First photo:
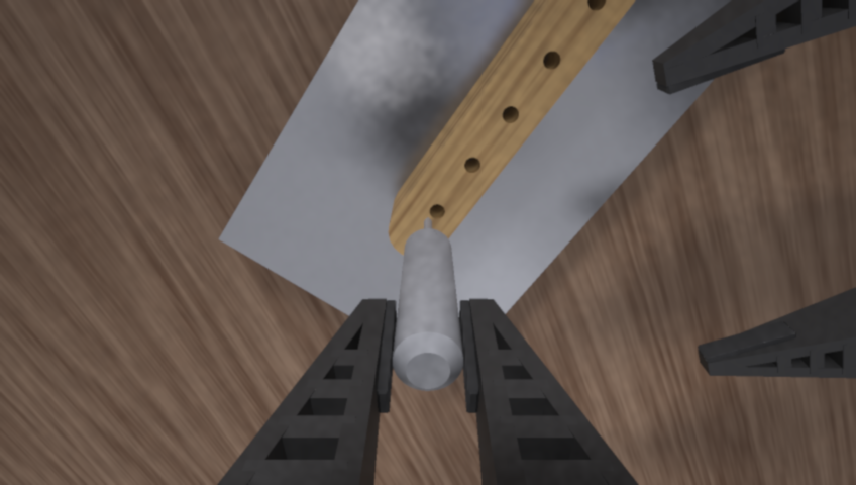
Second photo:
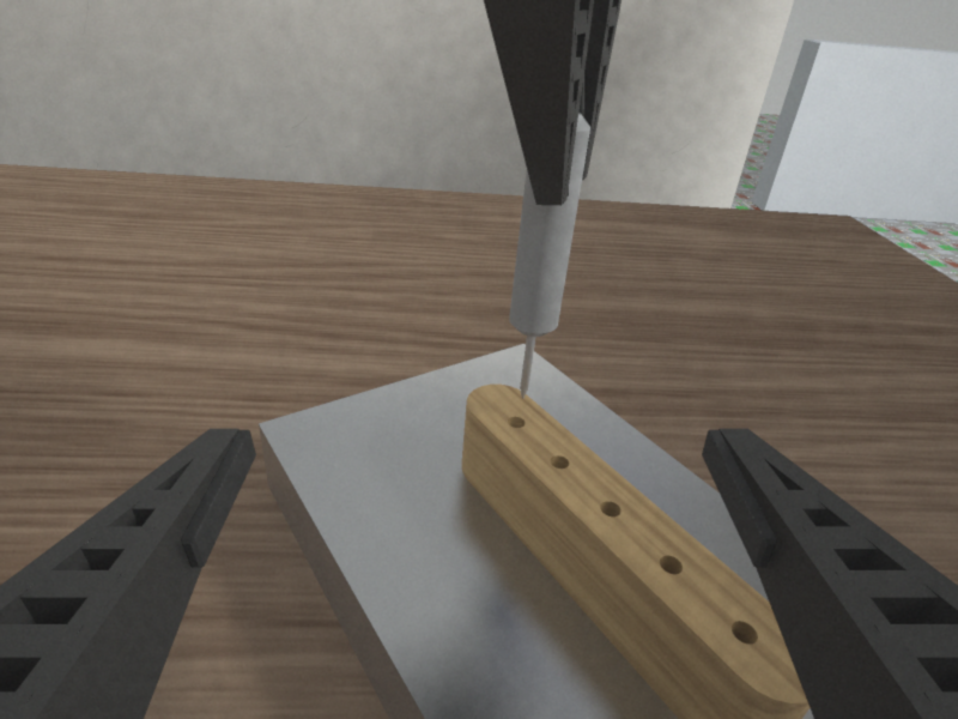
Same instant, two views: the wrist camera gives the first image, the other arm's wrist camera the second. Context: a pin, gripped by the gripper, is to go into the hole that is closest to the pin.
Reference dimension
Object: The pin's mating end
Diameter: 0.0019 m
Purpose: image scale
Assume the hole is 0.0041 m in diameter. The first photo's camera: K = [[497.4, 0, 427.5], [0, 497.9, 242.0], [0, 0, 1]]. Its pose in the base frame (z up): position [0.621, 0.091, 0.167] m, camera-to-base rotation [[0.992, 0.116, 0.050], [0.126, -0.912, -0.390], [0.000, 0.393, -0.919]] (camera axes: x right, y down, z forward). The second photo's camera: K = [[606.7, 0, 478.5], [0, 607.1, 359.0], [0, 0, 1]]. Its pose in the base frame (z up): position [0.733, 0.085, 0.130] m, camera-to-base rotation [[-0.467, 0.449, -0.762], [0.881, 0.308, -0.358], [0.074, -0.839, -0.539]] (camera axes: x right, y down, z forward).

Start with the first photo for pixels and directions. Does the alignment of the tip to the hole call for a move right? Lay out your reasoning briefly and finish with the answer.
Tip at [428, 217], hole at [437, 211]
Gap along the axis ≈ 5.1 mm
Pushed straight in, it lands at [428, 211]
Its miss has a component of 9.2 px left
Scale that way ≈ 3.81 px/mm
Offset = 9.2 / 3.81 = 2.4 mm
So: Yes
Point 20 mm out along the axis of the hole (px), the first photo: [438, 241]
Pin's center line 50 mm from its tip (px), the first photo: [428, 326]
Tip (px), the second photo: [522, 398]
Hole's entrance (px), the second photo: [516, 422]
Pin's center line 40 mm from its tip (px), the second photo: [546, 231]
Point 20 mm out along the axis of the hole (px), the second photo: [526, 347]
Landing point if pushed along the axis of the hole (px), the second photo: [520, 416]
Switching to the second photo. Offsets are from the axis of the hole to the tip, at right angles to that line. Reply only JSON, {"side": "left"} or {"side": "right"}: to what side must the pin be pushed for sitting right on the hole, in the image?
{"side": "left"}
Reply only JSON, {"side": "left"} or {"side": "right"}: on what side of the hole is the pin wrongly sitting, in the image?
{"side": "right"}
